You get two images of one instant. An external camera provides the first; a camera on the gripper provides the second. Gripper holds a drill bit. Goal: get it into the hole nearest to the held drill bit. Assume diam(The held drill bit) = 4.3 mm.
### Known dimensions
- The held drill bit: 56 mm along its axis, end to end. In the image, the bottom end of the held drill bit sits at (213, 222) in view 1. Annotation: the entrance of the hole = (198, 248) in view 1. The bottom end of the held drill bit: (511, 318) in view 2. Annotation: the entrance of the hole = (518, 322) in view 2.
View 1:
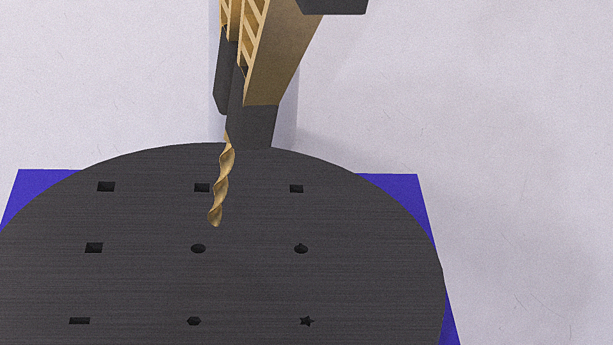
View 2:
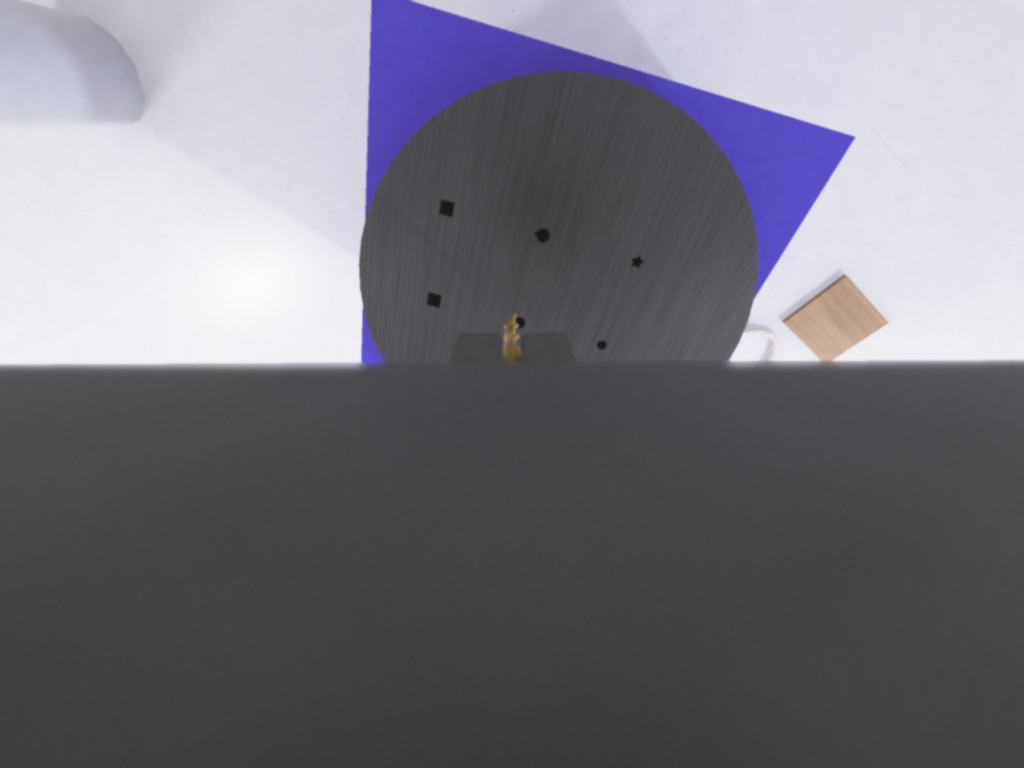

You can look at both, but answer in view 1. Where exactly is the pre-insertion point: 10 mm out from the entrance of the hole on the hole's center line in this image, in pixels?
(197, 221)
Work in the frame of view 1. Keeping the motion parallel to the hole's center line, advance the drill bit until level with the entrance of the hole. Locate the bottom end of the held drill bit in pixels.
(213, 242)
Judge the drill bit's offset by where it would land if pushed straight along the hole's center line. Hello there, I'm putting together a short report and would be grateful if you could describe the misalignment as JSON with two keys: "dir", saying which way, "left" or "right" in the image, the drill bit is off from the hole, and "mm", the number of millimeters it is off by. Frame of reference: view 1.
{"dir": "right", "mm": 4}
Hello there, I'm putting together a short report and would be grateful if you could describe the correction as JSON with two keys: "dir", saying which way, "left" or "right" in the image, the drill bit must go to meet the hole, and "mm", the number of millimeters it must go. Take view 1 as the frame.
{"dir": "left", "mm": 4}
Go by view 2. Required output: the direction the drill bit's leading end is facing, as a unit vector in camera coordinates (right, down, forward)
[-0.01, -0.42, 0.91]
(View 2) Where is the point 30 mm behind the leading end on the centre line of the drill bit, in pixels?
(511, 348)
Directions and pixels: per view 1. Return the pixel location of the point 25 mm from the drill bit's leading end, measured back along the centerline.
(227, 156)
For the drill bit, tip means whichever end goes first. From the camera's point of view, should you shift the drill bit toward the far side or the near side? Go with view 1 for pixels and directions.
The near side
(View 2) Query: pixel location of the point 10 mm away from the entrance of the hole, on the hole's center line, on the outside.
(516, 335)
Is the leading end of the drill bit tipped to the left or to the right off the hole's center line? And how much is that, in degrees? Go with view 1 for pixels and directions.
left, 9°
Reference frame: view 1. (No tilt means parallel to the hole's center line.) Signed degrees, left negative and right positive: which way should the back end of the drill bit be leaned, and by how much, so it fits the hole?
-9°
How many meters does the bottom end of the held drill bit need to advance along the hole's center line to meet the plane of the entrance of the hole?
0.007 m
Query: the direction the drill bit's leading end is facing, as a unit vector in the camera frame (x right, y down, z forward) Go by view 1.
[-0.21, 0.76, 0.61]
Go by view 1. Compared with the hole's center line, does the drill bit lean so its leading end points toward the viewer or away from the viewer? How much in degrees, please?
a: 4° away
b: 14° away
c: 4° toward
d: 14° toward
a
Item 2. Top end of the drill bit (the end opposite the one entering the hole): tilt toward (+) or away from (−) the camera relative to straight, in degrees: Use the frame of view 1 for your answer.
4°
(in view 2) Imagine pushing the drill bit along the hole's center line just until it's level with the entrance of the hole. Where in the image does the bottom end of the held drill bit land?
(513, 309)
